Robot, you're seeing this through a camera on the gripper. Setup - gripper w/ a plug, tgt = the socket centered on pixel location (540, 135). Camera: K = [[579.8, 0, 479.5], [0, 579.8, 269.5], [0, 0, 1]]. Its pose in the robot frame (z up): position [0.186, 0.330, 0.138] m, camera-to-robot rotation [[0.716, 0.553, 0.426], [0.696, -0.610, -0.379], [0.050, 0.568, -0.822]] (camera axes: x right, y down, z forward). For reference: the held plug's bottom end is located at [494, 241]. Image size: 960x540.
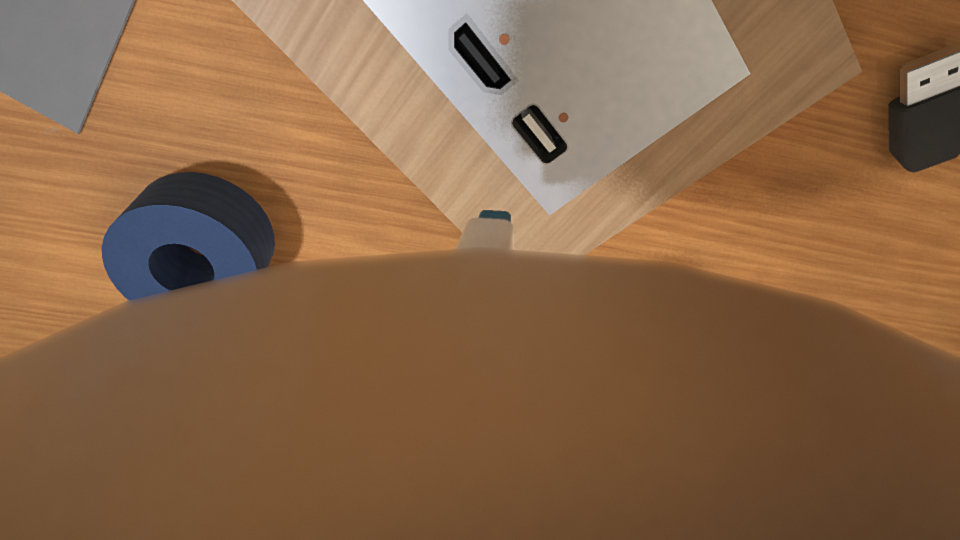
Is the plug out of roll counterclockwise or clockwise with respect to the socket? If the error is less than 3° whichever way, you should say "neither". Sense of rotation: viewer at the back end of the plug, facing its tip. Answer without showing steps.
clockwise

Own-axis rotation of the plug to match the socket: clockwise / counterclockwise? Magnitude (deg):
counterclockwise, 39°

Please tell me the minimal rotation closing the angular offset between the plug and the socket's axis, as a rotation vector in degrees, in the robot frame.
[-2, 13, 0]

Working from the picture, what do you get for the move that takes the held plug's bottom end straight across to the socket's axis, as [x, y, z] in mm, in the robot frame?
[1.2, 15.1, 0.0]

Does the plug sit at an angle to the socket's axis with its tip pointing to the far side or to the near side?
far side

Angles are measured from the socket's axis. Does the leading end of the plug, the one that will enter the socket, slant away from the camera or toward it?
away

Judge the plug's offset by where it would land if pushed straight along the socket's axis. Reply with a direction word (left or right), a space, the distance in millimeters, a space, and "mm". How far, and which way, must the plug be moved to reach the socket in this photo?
right 13.5 mm

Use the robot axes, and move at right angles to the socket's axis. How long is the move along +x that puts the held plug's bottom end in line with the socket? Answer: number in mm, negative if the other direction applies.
1.2

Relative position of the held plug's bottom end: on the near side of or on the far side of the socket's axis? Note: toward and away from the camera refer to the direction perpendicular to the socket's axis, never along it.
far side

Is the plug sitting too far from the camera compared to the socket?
Yes

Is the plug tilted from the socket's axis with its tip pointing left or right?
right

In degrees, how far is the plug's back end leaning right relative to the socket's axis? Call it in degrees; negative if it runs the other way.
-9

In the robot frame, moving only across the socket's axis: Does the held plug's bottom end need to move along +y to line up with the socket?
yes
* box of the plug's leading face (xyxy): [479, 208, 511, 271]
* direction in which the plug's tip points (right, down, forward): [0.14, -0.46, 0.88]
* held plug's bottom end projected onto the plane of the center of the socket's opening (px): [486, 178]
